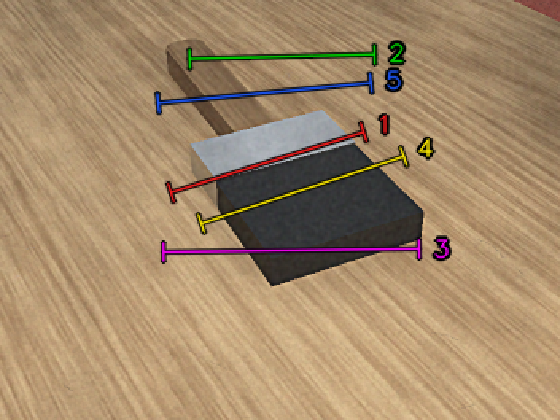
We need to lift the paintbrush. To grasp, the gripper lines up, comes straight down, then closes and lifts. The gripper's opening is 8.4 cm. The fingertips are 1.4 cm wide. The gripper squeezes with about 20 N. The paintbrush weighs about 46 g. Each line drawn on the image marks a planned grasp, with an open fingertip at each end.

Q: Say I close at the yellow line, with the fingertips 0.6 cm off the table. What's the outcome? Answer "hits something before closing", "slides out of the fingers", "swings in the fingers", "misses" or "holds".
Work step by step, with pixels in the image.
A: Open fingertips: (201, 223) and (403, 156)
Way in: clear.
The fingers overlap it by 0.6 cm from their tips.
Width at the pads: 5.6 cm
Once gripped, the pads press on it head-on.
Weight: about 46 g
Center of mass: (268, 153), 2.7 cm horizontally from the middle of where it's gripped
The pads can hold that.
Answer: holds
